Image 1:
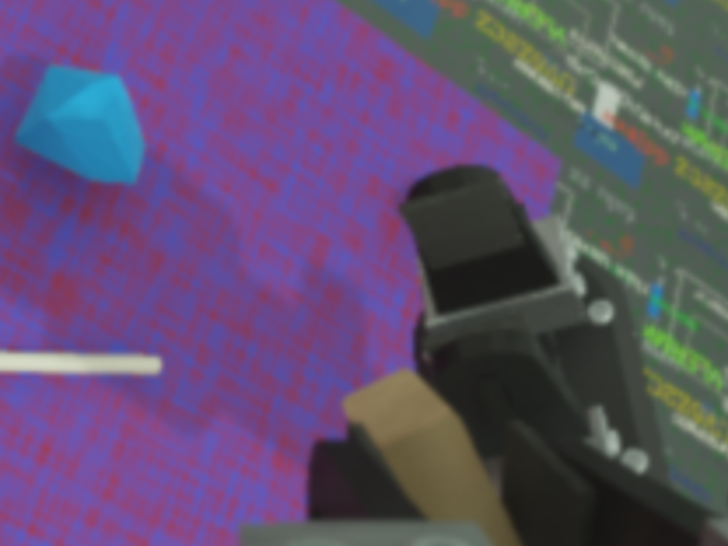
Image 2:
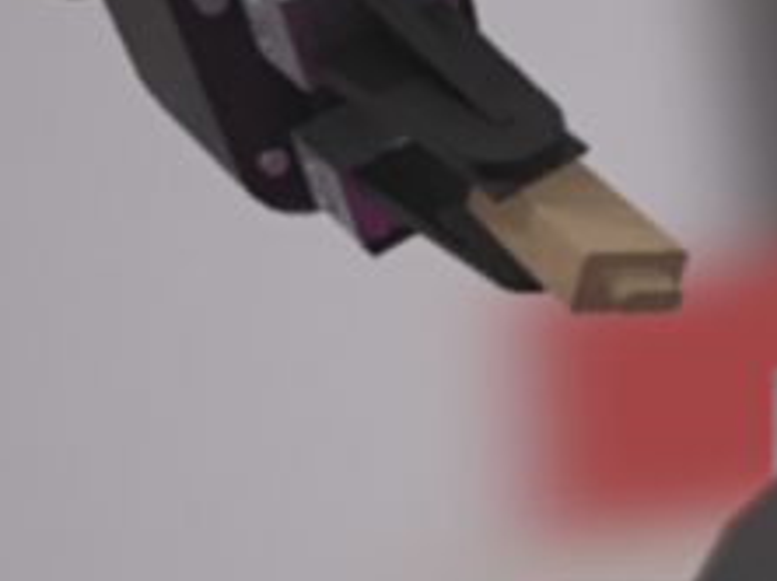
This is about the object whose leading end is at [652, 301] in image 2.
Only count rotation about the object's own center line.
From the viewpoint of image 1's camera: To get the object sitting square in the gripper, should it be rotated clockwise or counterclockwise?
clockwise
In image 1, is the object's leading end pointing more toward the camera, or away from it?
away
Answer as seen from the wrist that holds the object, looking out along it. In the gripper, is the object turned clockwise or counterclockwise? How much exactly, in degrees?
counterclockwise, 28°
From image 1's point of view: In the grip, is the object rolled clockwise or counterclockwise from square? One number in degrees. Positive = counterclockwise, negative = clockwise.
28
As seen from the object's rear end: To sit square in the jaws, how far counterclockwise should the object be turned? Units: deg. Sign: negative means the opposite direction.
-28
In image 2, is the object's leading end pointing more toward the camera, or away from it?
toward
